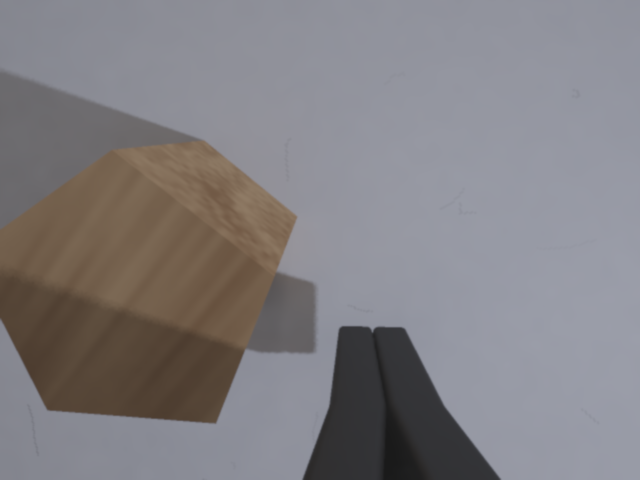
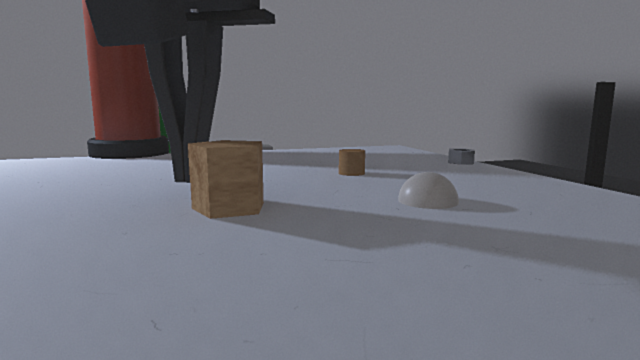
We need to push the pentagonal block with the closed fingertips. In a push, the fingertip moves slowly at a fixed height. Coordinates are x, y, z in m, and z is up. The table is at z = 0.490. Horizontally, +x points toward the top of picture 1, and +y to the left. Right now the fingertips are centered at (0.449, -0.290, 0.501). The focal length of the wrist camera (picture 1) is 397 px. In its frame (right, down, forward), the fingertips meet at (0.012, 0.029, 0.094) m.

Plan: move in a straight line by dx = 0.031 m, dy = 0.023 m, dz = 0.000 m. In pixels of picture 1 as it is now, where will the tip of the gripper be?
(267, 238)

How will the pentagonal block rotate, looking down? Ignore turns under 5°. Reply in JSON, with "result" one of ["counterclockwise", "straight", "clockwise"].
{"result": "counterclockwise"}

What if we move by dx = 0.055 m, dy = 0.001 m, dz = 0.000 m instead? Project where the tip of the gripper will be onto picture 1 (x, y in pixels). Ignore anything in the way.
(374, 118)

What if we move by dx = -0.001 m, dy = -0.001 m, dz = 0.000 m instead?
(375, 366)
